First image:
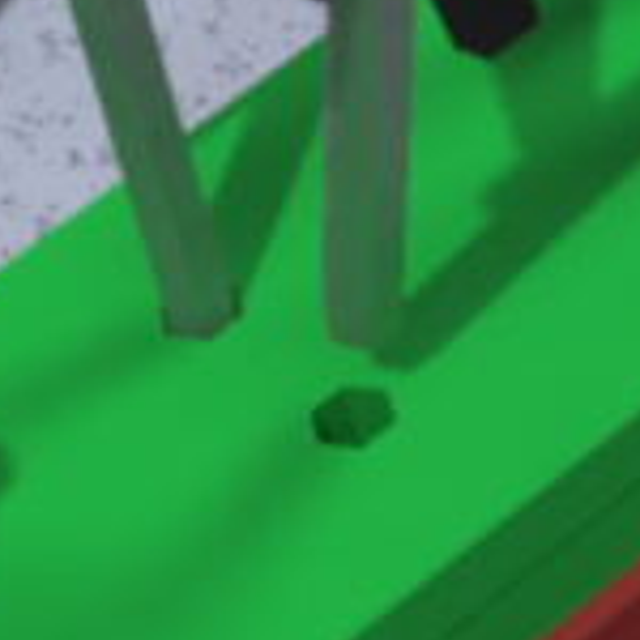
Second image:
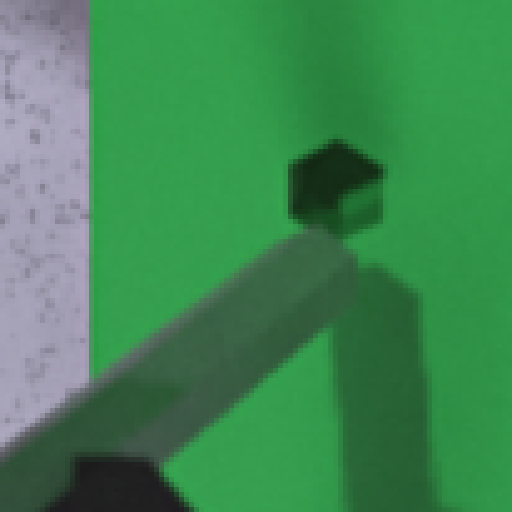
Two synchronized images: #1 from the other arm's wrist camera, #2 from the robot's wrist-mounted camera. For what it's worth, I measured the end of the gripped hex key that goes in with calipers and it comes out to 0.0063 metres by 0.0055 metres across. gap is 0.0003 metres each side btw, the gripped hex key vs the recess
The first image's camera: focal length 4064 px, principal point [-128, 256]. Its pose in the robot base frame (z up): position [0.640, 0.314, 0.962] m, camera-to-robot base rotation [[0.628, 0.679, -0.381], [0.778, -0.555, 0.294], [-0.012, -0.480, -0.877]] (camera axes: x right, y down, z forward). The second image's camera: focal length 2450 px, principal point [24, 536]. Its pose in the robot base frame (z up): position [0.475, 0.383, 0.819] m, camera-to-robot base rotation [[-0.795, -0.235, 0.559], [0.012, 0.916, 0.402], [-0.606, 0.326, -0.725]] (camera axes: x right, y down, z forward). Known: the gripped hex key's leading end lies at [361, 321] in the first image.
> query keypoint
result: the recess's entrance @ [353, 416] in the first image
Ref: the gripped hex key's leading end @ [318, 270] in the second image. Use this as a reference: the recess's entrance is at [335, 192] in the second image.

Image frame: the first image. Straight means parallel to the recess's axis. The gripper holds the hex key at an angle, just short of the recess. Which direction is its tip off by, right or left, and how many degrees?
Left, 10 degrees
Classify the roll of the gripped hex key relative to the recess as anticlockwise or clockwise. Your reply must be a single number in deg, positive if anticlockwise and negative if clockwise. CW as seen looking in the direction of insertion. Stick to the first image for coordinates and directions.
0
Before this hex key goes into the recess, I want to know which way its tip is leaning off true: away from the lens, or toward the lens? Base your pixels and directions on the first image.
Away from the lens
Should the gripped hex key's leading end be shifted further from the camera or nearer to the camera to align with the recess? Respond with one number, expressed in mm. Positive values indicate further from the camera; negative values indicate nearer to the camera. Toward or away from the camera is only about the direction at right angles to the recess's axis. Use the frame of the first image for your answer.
-1.4
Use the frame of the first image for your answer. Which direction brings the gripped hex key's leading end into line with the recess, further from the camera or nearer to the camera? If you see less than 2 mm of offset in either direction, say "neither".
neither
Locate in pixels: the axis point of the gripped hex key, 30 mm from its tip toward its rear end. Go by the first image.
[369, 69]
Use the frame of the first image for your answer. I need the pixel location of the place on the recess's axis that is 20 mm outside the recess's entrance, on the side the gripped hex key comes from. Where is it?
[301, 228]
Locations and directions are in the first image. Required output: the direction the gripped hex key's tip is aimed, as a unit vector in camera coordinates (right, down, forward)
[0.08, 0.60, 0.80]
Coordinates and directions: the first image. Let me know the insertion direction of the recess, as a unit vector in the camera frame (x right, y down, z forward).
[0.27, 0.72, 0.65]
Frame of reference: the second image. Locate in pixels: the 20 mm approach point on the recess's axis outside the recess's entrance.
[295, 284]
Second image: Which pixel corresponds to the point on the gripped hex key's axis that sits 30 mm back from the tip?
[102, 442]
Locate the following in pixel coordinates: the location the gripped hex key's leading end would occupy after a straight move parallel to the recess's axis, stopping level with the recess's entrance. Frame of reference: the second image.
[333, 234]
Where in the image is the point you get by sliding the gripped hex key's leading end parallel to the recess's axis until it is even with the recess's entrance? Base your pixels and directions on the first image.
[381, 395]
